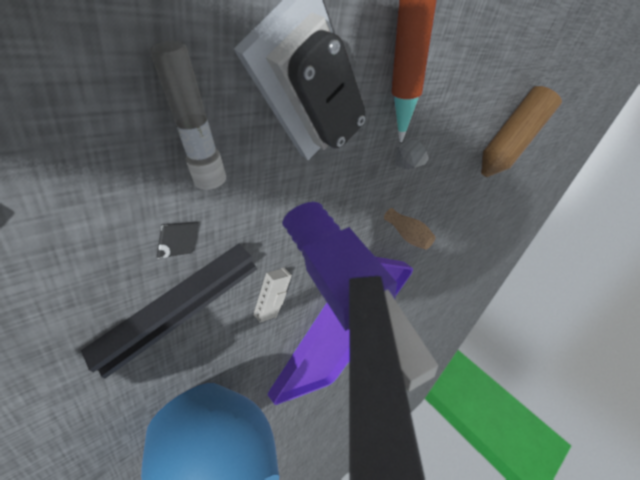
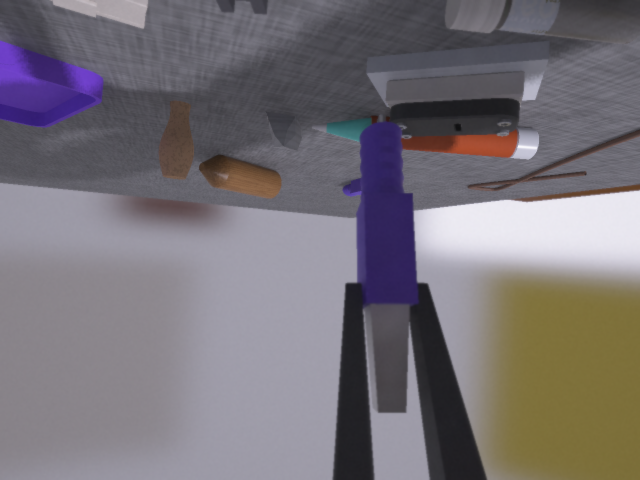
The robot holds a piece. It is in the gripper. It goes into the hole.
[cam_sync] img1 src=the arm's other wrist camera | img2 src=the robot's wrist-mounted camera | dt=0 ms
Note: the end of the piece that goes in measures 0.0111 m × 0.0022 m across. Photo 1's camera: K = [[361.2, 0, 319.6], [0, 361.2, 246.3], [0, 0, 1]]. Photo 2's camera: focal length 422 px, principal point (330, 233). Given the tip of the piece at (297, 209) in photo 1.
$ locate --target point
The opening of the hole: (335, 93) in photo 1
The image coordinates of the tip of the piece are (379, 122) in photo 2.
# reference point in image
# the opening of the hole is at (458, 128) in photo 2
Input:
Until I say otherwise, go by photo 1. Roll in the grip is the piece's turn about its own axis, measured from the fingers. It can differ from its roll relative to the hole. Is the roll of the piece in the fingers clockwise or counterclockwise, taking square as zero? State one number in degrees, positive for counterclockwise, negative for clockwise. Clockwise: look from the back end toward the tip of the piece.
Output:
-3

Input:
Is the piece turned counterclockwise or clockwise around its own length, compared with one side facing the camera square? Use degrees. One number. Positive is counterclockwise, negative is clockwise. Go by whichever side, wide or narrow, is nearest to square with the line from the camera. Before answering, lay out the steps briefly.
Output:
Across its tip, its midline runs from (287, 213) to (307, 205)
Square to the camera, that would run from (289, 215) to (306, 202)
So it's rolled about 20° clockwise
Answer: -20

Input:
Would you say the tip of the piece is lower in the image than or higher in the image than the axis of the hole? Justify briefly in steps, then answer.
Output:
Tip at (297, 209), hole at (335, 93)
Gap along the axis ≈ 11.3 mm
Pushed straight in, it lands at (283, 197)
Its miss has a component of 115.0 px down in the image
Scale that way ≈ 2.23 px/mm
Offset = 115.0 / 2.23 = 51.6 mm
Answer: lower

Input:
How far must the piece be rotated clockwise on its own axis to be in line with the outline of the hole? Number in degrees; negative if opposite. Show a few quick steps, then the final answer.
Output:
Across its tip, its midline runs from (287, 213) to (307, 205)
Matched to the hole, that would run from (289, 216) to (306, 202)
So it's rolled about 22° clockwise
Answer: -22

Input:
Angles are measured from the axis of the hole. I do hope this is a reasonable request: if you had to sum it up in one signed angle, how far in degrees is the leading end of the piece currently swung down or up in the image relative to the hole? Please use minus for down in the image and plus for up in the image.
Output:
+7°

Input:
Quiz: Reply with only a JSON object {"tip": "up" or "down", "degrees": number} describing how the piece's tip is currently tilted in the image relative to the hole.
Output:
{"tip": "up", "degrees": 7}

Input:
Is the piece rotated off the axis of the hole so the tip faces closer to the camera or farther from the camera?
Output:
farther

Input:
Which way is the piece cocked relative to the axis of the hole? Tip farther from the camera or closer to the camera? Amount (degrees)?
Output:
11° farther
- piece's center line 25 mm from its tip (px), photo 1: (322, 242)
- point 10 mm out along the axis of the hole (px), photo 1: (351, 101)
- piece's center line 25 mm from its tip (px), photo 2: (382, 190)
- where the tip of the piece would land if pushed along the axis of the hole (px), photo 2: (382, 89)

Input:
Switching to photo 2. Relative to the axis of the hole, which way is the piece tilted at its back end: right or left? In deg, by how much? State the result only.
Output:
6° right

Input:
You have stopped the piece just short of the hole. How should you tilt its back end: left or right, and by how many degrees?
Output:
Left, 6°
